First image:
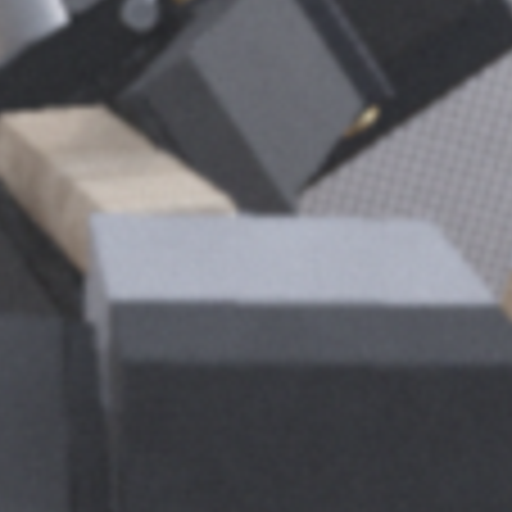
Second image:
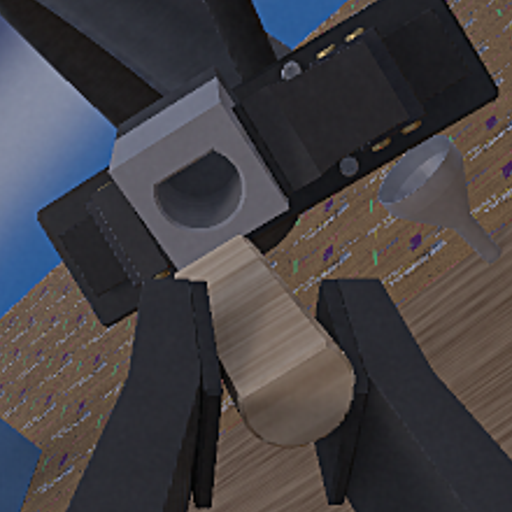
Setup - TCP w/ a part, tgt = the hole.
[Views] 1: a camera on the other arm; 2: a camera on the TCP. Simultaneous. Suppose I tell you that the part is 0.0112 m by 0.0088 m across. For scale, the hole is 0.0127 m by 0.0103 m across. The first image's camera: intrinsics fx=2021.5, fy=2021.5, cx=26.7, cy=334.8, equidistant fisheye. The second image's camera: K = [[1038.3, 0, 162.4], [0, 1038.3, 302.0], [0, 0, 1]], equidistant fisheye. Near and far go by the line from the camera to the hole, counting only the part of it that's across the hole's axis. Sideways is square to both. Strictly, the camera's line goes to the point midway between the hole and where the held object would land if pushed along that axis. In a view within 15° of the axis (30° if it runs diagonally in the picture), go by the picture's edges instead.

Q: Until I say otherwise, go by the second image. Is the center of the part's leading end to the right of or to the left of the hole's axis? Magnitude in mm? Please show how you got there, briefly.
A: Tip at (218, 274), hole at (199, 190)
Gap along the axis ≈ 30.5 mm
Pushed straight in, it lands at (212, 189)
Its miss has a component of 12.9 px to the right
Scale that way ≈ 6.74 px/mm
Offset = 12.9 / 6.74 = 1.9 mm
So: right, 1.9 mm
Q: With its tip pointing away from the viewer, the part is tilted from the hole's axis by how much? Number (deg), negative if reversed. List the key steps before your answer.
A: Tip at (218, 274)
30 mm back along its center line: (284, 372)
If it were straight, that would be at (227, 403)
The difference has a component of 24.1 px toward the viewer
At about 9.01 px/mm, that's 24.1 / 9.01 = 2.7 mm
Its tail end leans asin(2.7 / 30) = 5° that way, so its tip points away from the viewer
So: +5
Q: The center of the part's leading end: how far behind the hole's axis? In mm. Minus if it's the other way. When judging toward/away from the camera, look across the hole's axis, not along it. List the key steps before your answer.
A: The second image: tip at (218, 274), hole at (199, 190)
The first image: tip at (170, 249), hole at (251, 379)
Let g be the gap along the axis, d the offset away from the second image's camera, and s the offset to the right in the second image
s ≈ 1.9 mm
In the second image it looks 10.3 mm out along the axis: 0.34 g + 0.94 d - 0.02 s = 10.3
In the first image it looks 10.9 mm out along the axis: 0.36 g - 0.93 d - 0.09 s = 10.9
Solving: g = 30.6 mm, d = -0.1 mm
So: -0.1
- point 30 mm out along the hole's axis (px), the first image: (194, 239)
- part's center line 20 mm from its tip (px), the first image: (96, 185)
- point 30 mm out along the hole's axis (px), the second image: (202, 273)
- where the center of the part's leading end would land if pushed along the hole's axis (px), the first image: (222, 394)
